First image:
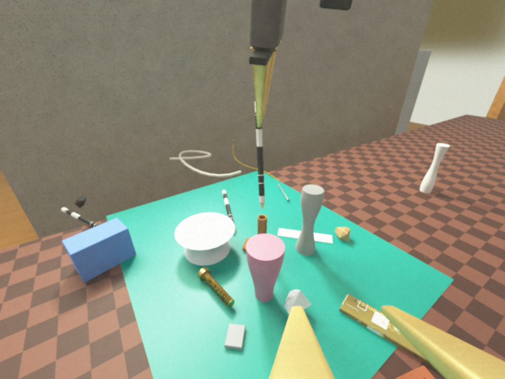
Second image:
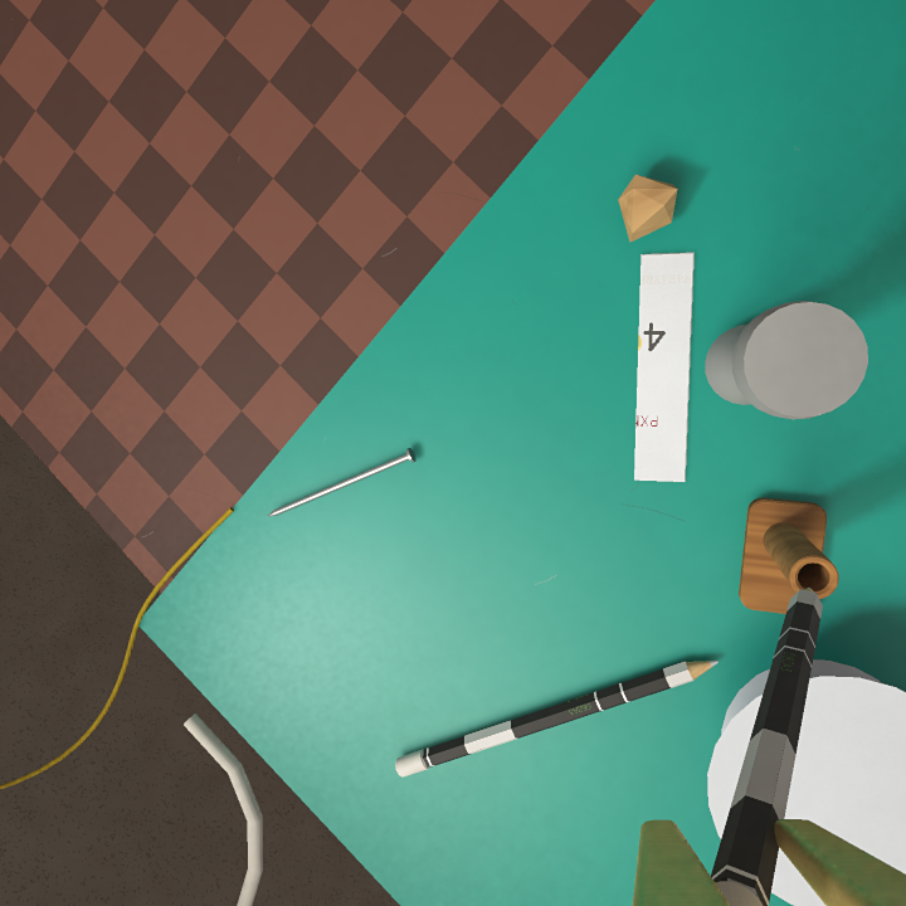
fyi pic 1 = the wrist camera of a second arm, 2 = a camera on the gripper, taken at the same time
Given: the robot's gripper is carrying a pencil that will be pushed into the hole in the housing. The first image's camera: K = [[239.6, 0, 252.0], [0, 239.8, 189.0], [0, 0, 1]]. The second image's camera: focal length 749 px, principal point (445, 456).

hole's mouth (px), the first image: (262, 217)
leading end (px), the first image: (262, 209)
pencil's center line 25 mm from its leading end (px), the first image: (261, 191)
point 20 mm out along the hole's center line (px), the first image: (262, 204)
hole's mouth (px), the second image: (814, 578)
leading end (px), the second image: (809, 588)
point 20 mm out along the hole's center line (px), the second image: (831, 598)
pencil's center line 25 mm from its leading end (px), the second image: (801, 624)
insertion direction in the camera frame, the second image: [0.25, -0.11, 0.96]
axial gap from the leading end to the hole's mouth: 10 mm
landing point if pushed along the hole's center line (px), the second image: (802, 579)
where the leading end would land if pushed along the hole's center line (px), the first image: (262, 215)

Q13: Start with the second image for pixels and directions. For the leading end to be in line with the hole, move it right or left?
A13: right

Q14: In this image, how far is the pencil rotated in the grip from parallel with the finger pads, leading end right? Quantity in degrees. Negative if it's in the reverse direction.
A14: +30

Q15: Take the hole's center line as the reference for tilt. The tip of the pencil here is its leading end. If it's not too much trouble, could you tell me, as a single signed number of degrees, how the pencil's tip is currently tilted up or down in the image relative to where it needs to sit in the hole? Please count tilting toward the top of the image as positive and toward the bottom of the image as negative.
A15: +6°

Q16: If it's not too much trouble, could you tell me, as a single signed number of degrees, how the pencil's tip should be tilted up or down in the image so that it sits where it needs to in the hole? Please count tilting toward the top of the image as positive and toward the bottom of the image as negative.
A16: -6°

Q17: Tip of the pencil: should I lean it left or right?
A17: Left.

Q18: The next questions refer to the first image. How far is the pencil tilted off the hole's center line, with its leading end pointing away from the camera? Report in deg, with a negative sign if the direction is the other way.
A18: -16

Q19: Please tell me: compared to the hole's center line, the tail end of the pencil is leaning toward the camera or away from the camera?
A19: away

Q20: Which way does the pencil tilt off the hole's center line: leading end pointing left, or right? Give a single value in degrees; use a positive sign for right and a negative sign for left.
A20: +3

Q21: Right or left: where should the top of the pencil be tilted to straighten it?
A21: right
